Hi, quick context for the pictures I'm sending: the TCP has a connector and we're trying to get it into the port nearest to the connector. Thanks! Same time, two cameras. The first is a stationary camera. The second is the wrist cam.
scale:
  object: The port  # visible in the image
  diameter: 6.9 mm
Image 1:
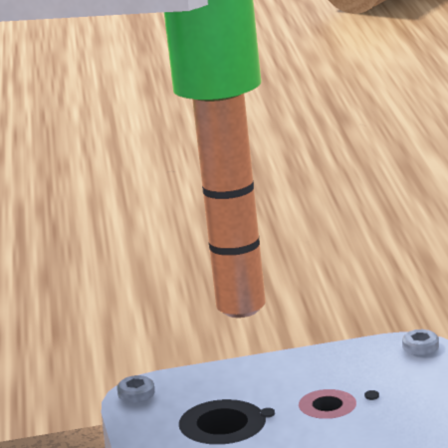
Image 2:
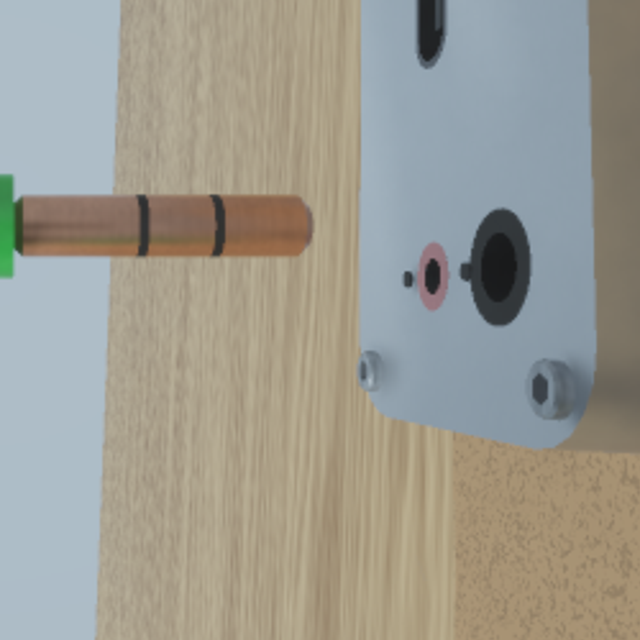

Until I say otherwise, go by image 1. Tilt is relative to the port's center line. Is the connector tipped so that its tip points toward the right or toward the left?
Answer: Its tip points toward the right.

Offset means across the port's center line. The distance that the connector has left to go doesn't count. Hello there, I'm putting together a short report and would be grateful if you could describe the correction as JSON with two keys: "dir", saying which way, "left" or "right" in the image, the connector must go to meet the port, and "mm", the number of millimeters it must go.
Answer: {"dir": "left", "mm": 4}

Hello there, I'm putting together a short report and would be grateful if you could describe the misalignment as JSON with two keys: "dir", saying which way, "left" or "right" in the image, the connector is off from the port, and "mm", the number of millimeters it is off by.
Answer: {"dir": "right", "mm": 4}

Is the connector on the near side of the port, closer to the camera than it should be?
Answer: Yes

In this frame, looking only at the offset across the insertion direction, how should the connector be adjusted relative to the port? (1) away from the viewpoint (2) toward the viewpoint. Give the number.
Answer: 1

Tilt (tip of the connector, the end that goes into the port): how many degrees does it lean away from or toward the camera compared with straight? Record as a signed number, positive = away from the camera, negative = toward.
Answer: -2°

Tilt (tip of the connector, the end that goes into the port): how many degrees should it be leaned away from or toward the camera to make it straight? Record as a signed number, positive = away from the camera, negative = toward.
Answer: 2°
